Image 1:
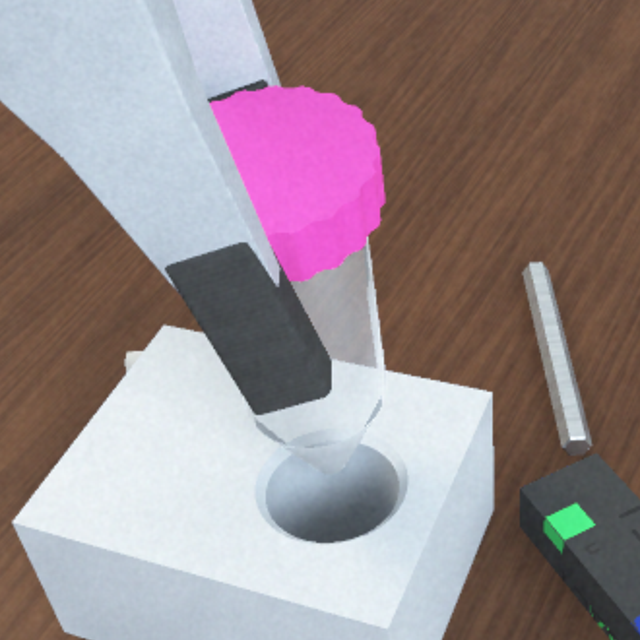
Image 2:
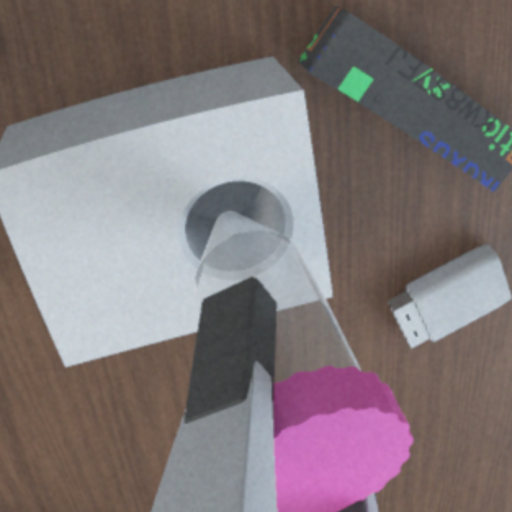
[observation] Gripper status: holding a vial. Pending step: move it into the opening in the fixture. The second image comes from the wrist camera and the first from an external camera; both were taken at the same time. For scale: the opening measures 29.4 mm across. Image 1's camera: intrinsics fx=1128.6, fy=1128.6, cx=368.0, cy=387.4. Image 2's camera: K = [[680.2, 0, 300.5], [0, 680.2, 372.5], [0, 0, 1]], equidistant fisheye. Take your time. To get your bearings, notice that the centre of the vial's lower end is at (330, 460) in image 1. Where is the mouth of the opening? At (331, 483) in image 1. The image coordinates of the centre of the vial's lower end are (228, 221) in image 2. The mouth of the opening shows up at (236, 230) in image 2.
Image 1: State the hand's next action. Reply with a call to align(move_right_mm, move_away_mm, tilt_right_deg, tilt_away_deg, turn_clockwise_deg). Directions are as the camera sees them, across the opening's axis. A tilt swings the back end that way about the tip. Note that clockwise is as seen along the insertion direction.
align(-0.6, -4.8, 2, 8, 0)
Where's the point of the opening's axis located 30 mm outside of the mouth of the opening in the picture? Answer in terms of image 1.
(314, 383)
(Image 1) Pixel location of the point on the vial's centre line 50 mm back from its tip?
(298, 308)
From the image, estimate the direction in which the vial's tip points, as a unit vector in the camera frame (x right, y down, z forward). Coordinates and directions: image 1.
[0.09, 0.61, 0.79]
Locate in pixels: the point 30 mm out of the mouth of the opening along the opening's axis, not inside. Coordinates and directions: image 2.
(255, 284)
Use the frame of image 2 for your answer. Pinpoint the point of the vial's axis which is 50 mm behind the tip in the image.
(276, 343)
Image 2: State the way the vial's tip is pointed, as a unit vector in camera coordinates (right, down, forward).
[-0.29, -0.71, 0.64]
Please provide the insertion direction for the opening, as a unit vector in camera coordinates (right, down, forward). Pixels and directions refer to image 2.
[-0.23, -0.62, 0.75]
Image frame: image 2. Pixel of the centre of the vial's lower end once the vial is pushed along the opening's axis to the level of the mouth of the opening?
(227, 218)
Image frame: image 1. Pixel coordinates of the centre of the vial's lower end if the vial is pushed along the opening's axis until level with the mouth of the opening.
(331, 467)
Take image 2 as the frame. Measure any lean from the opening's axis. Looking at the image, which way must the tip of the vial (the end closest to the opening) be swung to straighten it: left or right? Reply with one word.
right
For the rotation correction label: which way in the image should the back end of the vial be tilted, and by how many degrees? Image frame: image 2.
Left, 2°
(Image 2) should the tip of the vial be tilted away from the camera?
yes
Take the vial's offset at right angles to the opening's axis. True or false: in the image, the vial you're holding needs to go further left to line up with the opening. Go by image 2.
False
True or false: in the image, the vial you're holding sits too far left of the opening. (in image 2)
True
